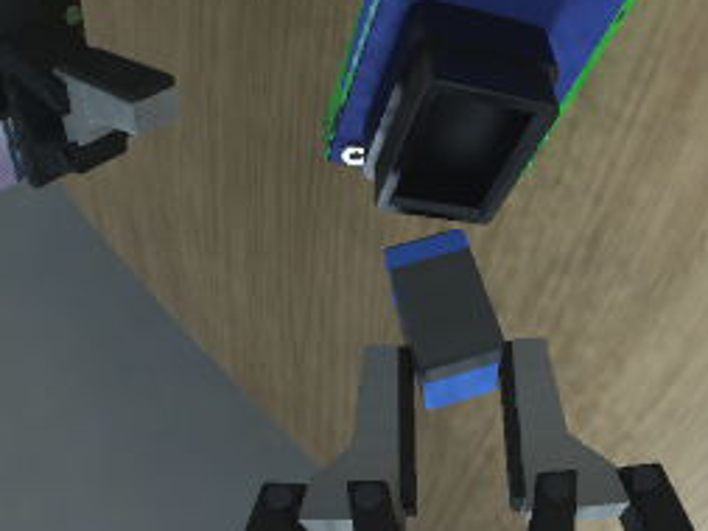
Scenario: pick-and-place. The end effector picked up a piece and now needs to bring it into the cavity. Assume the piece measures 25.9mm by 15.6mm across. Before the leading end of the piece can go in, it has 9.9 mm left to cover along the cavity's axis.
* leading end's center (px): (424, 267)
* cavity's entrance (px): (462, 162)
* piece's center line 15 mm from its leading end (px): (446, 331)
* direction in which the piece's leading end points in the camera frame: [-0.31, -0.82, 0.48]
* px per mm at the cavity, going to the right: 5.2
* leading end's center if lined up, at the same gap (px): (468, 202)
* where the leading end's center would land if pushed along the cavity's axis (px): (421, 229)
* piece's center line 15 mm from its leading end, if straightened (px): (430, 331)
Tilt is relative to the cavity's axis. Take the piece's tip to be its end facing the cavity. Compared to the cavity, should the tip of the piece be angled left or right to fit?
Right.
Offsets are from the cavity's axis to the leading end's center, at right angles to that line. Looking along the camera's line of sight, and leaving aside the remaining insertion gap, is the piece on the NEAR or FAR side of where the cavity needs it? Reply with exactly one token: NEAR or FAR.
FAR
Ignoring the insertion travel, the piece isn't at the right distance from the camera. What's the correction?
Bring it closer to the camera.
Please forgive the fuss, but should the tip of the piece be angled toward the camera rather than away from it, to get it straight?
No
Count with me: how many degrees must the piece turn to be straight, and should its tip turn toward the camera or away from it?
6 degrees, away from the camera.
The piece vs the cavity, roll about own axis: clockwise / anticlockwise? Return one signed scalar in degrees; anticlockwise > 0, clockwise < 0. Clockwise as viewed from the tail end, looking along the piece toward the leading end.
21
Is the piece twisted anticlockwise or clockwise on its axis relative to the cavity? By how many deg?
anticlockwise, 21 degrees
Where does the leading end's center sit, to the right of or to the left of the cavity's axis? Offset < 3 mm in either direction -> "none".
left
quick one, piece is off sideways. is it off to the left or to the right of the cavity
to the left
